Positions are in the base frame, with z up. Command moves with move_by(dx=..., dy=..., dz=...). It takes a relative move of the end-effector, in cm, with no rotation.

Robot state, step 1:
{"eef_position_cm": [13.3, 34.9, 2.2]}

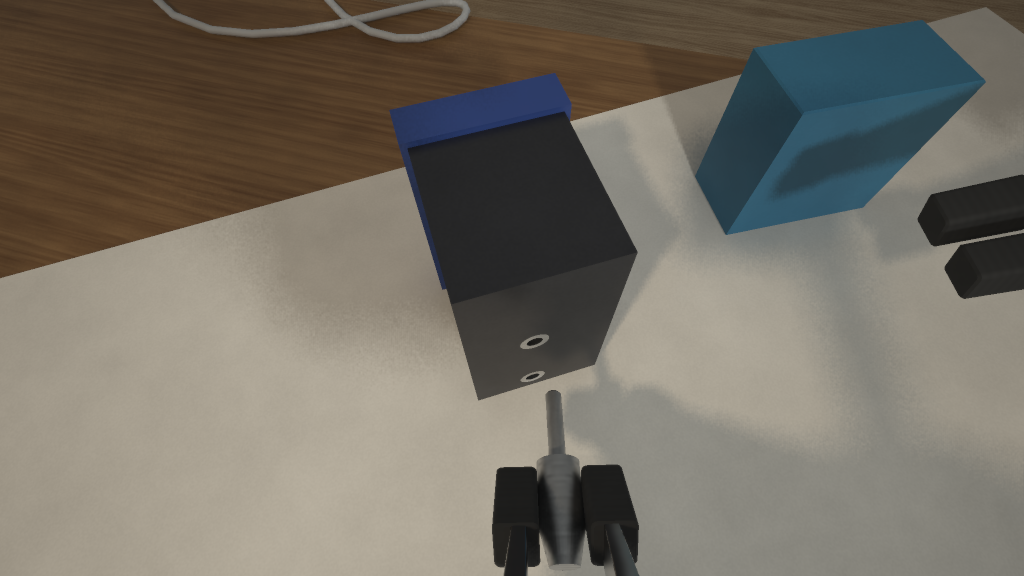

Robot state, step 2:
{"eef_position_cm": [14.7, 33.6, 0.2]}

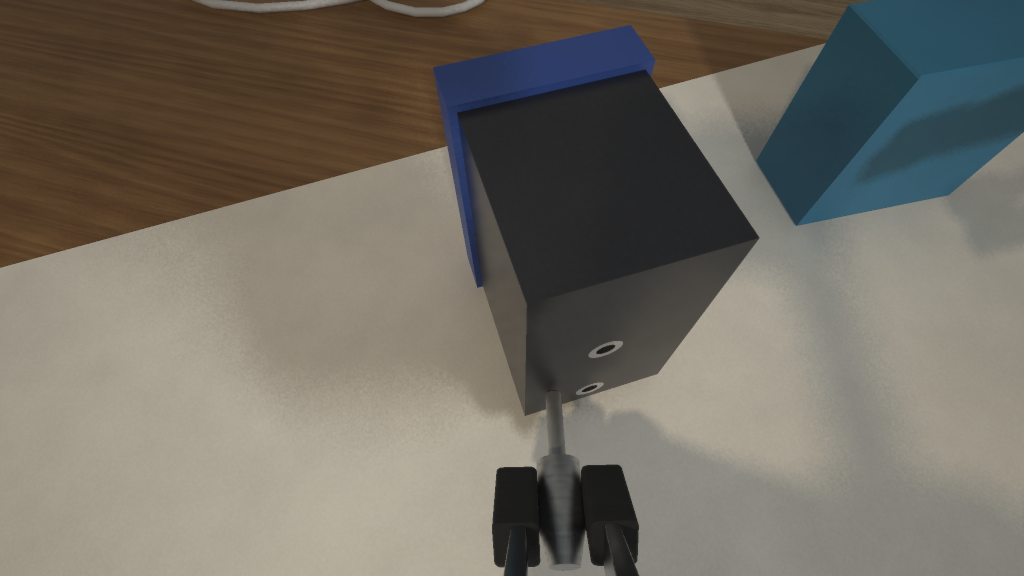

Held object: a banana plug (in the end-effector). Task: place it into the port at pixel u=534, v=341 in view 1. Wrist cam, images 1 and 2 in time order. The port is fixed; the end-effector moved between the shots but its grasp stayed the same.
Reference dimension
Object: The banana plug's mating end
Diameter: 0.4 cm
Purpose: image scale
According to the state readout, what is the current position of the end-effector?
[14.7, 33.6, 0.2]
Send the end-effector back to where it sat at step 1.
move_by(dx=-1.4, dy=1.3, dz=2.0)
